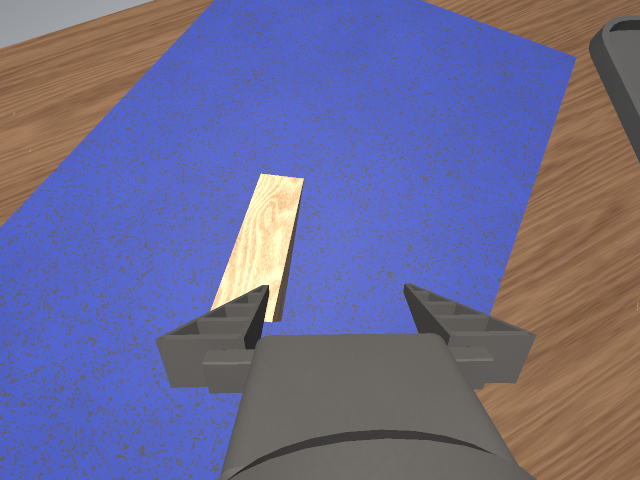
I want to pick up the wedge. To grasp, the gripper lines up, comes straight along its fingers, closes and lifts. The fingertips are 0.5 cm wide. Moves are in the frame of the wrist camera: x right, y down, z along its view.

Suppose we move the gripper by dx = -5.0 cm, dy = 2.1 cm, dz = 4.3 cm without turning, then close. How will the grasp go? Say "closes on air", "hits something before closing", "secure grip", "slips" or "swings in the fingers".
secure grip

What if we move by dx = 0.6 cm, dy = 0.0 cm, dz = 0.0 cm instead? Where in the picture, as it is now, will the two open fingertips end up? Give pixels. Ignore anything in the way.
(280, 289) and (415, 287)

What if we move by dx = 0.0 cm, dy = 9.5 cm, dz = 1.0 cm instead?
(272, 459) and (398, 457)

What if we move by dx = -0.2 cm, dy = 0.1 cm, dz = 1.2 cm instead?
(270, 285) and (393, 284)

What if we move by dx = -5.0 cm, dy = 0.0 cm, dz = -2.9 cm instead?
(128, 302) and (301, 301)

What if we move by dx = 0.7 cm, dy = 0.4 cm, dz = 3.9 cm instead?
(292, 283) and (396, 282)

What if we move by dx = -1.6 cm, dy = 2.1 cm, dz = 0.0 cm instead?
(237, 330) and (372, 329)

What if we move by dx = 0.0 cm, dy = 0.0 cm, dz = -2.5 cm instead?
(257, 300) and (423, 298)

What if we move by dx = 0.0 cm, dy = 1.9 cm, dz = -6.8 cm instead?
(216, 416) and (488, 412)
